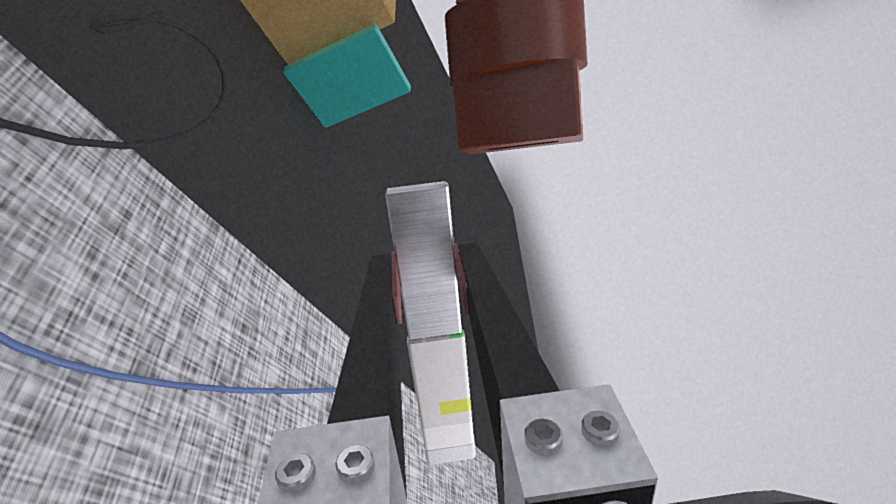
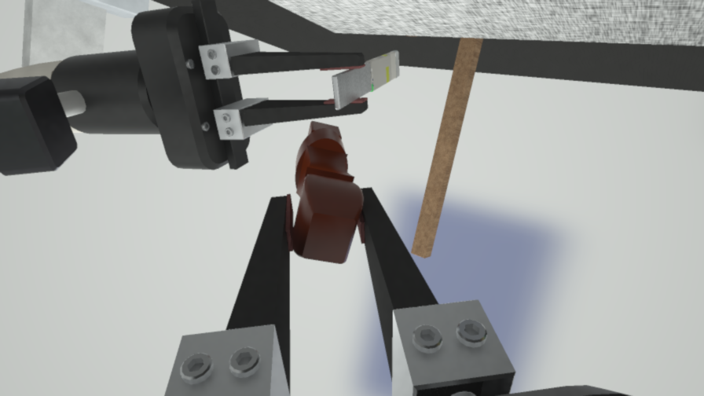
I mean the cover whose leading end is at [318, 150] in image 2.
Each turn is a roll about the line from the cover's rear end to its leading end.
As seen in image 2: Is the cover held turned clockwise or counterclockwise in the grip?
Clockwise
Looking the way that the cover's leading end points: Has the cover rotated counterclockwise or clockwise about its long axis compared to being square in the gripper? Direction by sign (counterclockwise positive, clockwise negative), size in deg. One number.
-18.1
